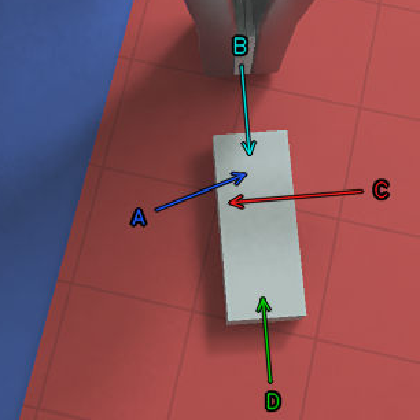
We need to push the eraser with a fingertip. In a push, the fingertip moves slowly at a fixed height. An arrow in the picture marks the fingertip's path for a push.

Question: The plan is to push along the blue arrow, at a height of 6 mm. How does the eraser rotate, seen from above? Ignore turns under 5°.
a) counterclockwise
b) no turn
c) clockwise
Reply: c
